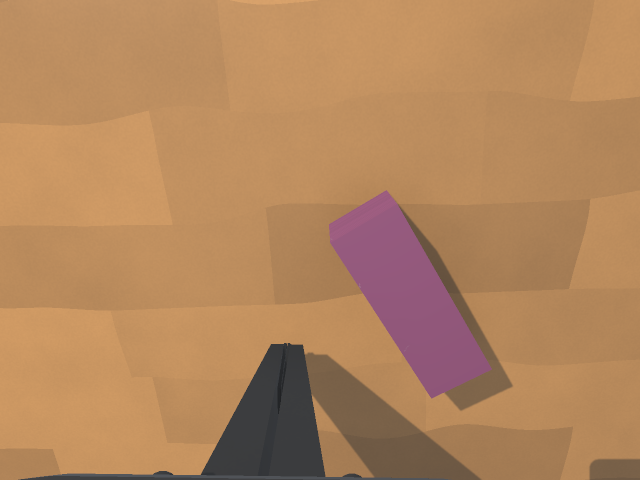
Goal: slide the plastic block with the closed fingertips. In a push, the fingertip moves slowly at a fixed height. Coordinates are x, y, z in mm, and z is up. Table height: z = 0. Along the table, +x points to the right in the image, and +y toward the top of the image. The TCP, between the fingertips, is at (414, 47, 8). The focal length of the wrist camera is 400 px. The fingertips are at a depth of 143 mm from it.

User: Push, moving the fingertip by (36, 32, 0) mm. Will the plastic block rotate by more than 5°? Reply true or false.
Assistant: true
